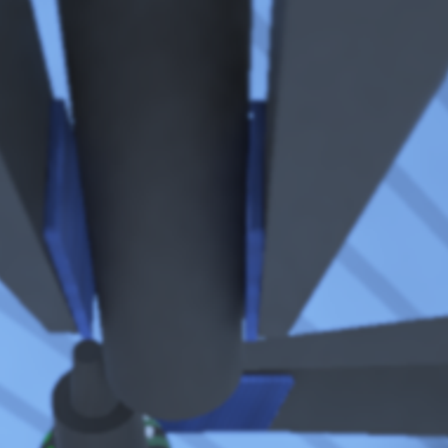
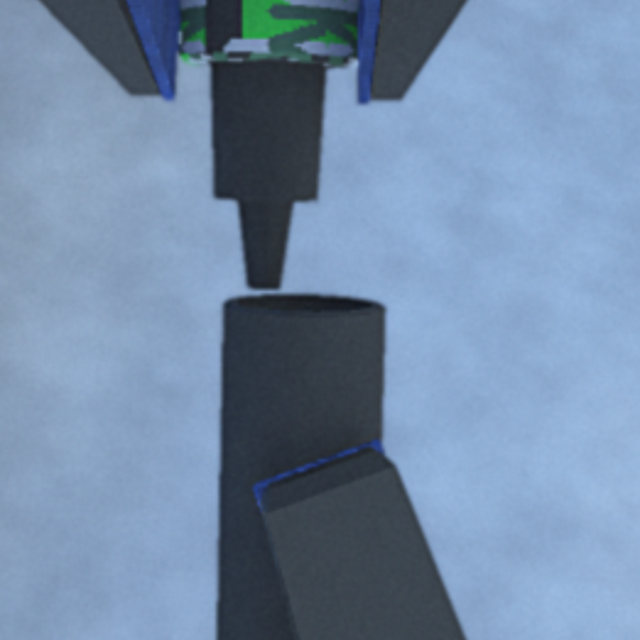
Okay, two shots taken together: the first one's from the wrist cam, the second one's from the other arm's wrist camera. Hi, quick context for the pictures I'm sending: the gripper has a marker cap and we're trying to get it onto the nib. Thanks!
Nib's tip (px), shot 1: x=87, y=350
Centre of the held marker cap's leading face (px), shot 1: x=174, y=365
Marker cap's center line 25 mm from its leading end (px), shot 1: x=166, y=219
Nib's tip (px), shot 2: x=263, y=288
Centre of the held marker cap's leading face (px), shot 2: x=304, y=302
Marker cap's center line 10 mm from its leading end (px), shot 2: x=302, y=399
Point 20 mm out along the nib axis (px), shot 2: x=259, y=467
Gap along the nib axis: 0.2 mm
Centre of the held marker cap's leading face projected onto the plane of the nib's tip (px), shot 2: x=304, y=301
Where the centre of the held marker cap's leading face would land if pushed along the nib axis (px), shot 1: x=174, y=365
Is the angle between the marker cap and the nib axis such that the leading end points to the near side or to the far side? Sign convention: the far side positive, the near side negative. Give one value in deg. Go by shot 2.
0
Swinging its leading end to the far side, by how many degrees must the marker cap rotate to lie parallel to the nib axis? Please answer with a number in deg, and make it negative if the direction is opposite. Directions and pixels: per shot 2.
0
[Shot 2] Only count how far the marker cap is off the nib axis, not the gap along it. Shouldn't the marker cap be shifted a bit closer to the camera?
No
